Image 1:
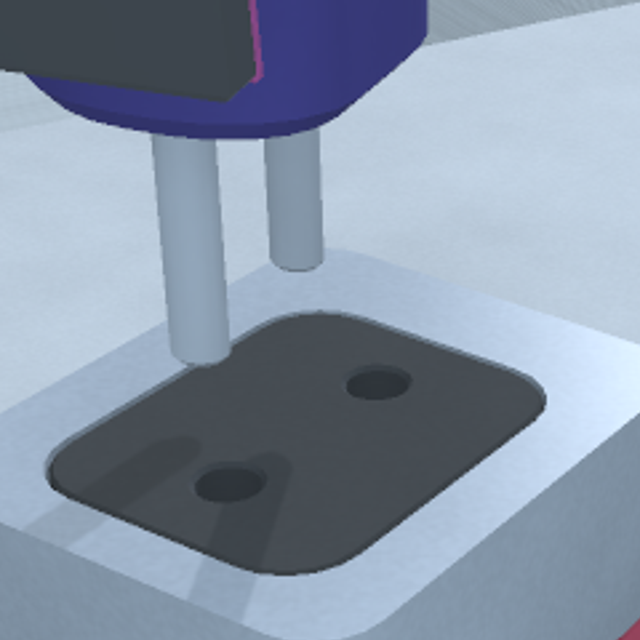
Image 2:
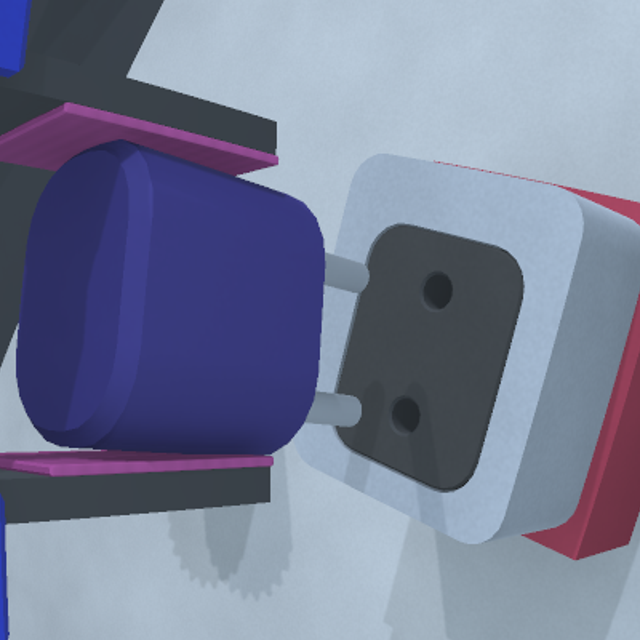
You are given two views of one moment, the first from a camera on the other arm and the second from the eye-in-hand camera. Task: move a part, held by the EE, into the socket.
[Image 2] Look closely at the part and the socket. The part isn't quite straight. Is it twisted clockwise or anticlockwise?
anticlockwise

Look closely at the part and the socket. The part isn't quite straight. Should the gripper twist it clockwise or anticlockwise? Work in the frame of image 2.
clockwise

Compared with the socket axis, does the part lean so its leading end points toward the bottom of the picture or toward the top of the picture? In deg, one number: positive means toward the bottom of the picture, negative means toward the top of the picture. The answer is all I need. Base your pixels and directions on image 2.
4.0

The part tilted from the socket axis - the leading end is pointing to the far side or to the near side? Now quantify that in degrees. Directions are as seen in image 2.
Far side, 0.7°

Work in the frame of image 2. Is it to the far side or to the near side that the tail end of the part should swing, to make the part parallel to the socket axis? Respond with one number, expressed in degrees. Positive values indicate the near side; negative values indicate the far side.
-0.7

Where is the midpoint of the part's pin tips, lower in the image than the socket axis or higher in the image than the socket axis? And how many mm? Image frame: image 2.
Higher, 0.6 mm

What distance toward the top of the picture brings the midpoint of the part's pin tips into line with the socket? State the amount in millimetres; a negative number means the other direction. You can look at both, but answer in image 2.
-0.6

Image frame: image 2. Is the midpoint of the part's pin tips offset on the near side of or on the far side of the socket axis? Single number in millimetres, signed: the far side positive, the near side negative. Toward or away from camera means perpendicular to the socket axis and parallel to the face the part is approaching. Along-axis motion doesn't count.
4.1

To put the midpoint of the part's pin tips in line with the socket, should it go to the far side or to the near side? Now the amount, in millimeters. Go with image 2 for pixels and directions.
Near side, 4.1 mm
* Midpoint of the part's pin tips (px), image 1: (251, 308)
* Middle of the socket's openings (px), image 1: (305, 429)
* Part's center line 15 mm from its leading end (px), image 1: (240, 119)
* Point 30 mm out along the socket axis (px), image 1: (269, 65)
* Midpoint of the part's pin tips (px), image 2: (355, 344)
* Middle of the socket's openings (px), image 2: (419, 354)
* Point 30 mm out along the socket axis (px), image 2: (271, 342)
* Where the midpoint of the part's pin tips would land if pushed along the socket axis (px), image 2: (398, 348)
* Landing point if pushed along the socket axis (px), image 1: (263, 415)

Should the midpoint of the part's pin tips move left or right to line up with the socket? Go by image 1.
Right

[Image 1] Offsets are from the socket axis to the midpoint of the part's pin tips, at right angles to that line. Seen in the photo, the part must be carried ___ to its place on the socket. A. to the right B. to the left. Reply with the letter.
A

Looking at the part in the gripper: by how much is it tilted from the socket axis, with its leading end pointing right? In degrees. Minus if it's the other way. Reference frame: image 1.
-2.7

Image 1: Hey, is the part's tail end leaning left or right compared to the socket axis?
Right

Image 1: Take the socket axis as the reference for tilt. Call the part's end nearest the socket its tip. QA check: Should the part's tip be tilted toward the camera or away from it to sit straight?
The tip should be tilted 3.1° away from the camera.
